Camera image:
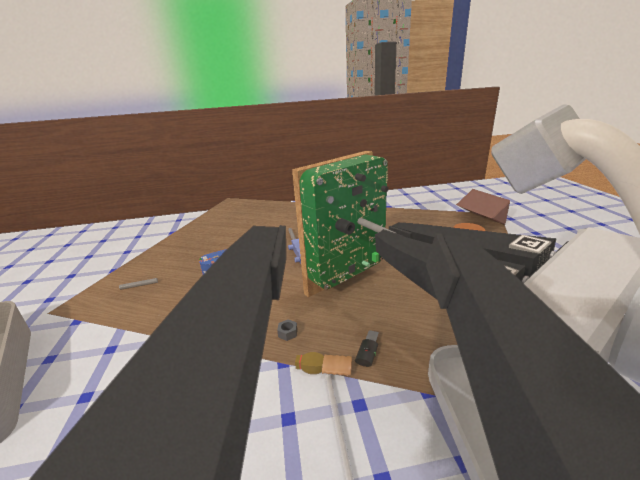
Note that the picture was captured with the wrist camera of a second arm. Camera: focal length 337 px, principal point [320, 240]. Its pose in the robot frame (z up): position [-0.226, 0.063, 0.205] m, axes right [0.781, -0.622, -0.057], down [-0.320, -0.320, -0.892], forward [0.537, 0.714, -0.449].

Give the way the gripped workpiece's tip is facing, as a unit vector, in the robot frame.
[0.00, 1.00, 0.04]
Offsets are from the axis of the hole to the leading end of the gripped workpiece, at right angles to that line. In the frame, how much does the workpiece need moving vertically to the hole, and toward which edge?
10 mm, toward the bottom edge
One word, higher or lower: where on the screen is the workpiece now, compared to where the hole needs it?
higher
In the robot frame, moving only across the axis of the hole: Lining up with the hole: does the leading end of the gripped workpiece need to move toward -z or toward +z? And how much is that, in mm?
-z, 8 mm
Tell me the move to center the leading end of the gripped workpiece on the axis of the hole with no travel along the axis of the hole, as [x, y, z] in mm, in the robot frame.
[-5.0, 0.0, -8.1]
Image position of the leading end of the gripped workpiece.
[360, 220]
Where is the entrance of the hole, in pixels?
[350, 228]
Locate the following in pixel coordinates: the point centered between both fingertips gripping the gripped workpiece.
[385, 235]
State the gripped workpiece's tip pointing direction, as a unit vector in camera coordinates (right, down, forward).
[-0.62, -0.35, 0.70]
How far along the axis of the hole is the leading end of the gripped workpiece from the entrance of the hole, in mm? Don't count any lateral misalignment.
7 mm
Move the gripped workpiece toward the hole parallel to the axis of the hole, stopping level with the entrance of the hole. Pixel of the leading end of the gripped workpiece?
[354, 218]
